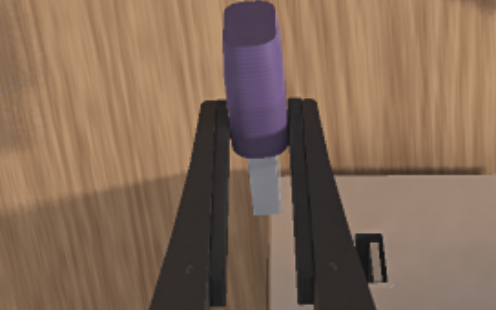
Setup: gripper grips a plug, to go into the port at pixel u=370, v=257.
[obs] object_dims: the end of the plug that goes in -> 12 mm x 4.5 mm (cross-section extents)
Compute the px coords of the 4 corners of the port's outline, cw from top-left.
(354, 233), (382, 233), (388, 283), (358, 283)
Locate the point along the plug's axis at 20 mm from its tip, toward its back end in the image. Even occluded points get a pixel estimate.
(256, 89)
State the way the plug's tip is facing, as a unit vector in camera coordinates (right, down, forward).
[0.07, 0.88, 0.46]
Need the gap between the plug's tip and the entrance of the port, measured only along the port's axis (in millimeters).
12.6
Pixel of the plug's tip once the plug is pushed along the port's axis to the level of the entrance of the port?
(267, 252)
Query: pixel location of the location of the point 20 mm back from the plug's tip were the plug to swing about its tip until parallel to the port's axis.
(265, 89)
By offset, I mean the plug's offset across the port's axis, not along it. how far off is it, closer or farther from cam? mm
farther, 0.9 mm
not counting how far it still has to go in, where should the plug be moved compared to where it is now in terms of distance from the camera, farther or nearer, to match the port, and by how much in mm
nearer, 0.9 mm
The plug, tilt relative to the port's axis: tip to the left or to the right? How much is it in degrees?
4 deg right
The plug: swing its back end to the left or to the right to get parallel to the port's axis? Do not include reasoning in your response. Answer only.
Right
